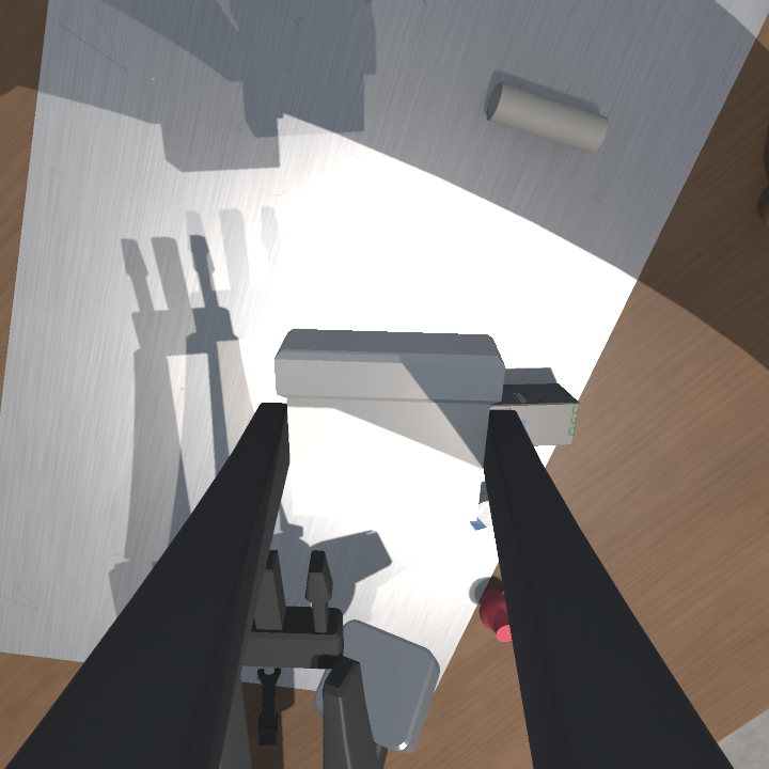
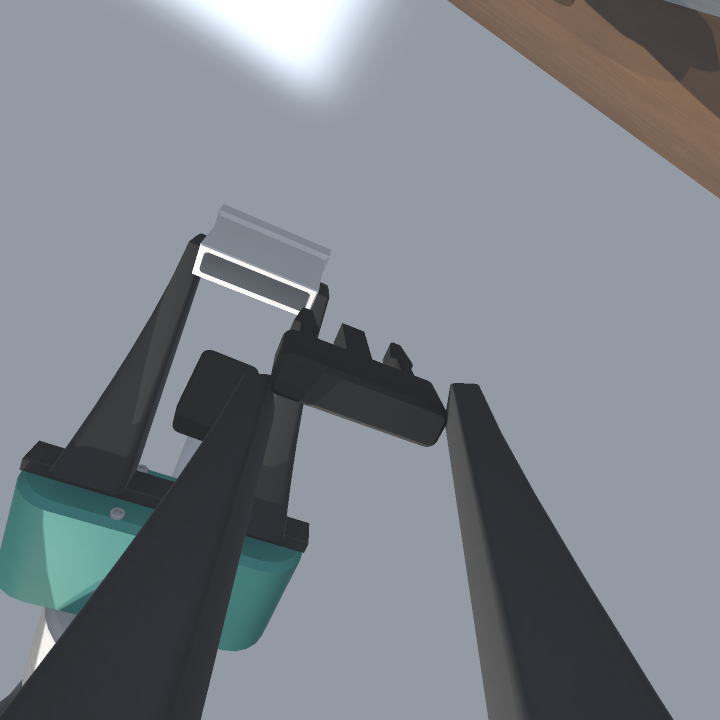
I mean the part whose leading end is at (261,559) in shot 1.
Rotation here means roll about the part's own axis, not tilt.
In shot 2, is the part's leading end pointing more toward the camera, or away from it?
Away
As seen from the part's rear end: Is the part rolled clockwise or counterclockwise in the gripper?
Clockwise
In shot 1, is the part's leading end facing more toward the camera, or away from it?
Toward
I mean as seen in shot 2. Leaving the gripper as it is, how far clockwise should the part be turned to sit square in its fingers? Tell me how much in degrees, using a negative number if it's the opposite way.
-21.3
